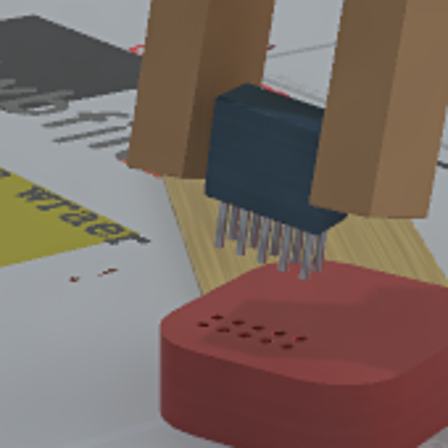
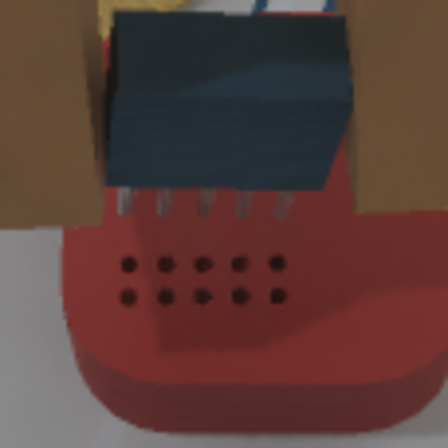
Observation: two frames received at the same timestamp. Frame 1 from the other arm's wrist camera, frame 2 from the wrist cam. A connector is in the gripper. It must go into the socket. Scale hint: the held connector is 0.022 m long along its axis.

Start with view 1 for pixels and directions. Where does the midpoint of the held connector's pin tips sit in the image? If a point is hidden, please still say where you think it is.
(267, 258)
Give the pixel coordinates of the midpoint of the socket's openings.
(251, 331)
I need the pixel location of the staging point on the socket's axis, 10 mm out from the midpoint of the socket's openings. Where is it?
(252, 264)
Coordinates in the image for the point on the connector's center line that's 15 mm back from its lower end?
(281, 158)
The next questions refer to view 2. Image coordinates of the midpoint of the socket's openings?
(202, 279)
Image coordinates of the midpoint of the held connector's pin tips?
(202, 194)
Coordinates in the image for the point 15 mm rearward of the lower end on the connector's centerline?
(222, 104)
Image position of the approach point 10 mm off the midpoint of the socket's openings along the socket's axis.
(199, 229)
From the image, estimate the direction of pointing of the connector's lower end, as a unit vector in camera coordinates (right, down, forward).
[-0.09, 0.49, 0.87]
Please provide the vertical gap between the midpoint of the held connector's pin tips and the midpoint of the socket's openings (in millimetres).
9.9
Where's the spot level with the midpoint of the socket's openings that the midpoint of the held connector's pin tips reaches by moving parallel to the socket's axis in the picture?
(204, 245)
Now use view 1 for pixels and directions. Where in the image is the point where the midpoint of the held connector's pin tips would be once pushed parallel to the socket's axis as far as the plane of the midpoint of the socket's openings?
(266, 323)
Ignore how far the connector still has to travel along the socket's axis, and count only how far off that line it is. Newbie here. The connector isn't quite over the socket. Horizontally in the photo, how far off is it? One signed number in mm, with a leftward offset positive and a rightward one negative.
-2.2 mm
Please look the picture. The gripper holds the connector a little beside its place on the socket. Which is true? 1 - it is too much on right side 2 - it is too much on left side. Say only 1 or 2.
1
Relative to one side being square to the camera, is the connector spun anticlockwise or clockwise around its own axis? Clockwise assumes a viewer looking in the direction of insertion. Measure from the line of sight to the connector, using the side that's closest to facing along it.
Clockwise
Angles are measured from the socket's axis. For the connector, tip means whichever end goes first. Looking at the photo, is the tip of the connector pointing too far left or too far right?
It's pointing too far left.
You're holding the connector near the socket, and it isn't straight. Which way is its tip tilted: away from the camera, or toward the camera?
away
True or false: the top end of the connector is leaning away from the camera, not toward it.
False
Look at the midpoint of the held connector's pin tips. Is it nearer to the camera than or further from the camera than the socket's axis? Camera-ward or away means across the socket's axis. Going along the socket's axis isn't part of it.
Further
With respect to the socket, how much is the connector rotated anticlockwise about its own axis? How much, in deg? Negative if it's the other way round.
2
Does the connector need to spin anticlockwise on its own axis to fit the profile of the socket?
No
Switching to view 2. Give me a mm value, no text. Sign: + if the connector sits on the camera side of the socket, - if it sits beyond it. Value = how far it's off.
-3.7
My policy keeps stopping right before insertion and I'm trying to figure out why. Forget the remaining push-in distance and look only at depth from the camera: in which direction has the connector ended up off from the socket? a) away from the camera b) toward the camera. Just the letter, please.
a
